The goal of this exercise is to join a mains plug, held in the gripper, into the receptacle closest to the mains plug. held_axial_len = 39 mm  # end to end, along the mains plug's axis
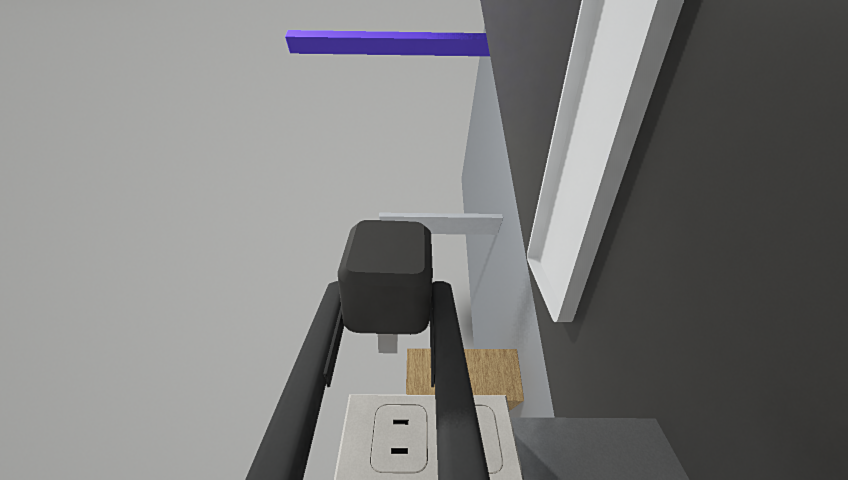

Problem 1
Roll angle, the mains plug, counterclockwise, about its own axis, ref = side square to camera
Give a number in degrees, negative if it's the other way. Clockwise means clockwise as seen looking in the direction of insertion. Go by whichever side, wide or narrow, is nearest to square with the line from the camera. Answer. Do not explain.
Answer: -5

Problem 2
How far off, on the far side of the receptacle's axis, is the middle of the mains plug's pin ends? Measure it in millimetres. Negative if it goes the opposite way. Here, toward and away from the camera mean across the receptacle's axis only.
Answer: 3

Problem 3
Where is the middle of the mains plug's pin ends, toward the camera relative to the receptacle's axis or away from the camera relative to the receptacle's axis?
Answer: Away

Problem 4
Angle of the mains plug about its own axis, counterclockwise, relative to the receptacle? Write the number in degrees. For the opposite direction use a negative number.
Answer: 0

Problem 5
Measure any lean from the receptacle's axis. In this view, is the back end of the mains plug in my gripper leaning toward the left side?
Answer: No

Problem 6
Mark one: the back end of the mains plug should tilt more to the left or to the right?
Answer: left

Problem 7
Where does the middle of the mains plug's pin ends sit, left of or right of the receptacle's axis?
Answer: Left

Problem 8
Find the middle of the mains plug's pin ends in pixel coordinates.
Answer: (389, 337)

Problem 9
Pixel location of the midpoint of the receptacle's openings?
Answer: (400, 436)

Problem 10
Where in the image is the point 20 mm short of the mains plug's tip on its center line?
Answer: (388, 294)

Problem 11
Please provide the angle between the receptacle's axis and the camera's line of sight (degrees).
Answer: 27°

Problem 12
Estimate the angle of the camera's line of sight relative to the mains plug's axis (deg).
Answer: 41°

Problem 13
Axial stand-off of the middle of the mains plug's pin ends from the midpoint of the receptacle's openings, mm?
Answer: 62 mm

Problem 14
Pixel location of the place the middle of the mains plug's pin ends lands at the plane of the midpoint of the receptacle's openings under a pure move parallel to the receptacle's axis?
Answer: (394, 430)
